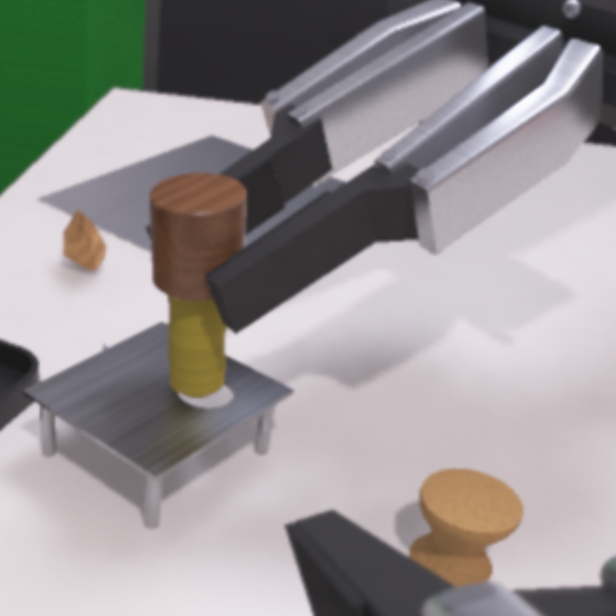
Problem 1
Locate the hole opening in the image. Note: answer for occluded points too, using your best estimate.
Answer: [205, 391]

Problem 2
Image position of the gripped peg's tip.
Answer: [196, 385]

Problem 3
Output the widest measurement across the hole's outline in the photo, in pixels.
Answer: 56 px

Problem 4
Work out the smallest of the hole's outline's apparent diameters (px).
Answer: 31 px

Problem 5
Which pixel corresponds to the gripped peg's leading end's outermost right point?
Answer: [218, 385]

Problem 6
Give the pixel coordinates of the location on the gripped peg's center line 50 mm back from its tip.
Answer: [197, 244]

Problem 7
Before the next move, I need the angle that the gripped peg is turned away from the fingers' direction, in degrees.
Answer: 69.5 degrees

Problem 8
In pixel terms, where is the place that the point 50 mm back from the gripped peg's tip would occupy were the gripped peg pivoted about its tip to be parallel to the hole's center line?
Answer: [209, 242]

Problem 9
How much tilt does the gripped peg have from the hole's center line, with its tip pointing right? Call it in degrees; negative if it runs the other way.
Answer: 3.9

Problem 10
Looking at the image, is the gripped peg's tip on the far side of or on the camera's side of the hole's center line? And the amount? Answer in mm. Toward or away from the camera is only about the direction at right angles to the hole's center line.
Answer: Far side, 0.2 mm

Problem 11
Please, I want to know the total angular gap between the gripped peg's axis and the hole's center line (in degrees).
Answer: 4.2 degrees
